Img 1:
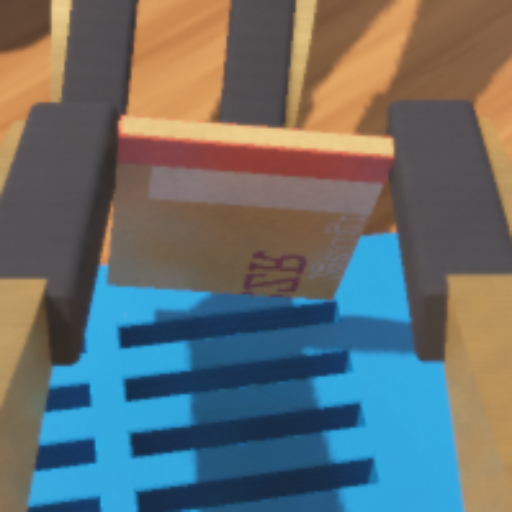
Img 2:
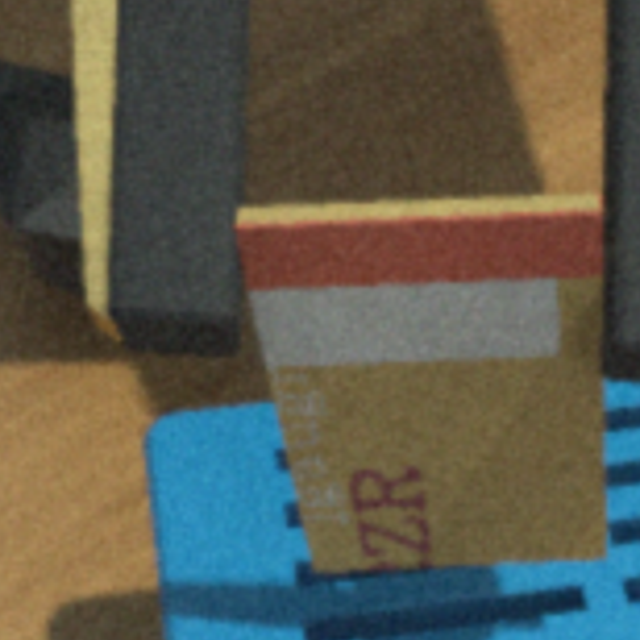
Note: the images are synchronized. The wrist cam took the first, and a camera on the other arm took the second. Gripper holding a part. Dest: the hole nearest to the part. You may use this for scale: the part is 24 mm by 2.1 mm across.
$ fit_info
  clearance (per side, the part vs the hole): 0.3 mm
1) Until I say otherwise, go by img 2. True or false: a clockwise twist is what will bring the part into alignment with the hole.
False

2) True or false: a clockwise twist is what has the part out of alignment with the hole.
True

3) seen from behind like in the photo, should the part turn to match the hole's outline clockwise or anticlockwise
anticlockwise

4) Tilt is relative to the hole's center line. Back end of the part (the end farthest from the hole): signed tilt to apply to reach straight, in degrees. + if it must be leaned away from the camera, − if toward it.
-9°

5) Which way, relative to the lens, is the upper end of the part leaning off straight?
Away from the lens

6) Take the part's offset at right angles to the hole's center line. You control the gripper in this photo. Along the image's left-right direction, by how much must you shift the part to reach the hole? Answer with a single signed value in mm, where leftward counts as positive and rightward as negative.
+1.4 mm

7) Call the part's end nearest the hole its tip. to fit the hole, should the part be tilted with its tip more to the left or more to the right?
left

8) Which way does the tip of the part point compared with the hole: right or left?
Right
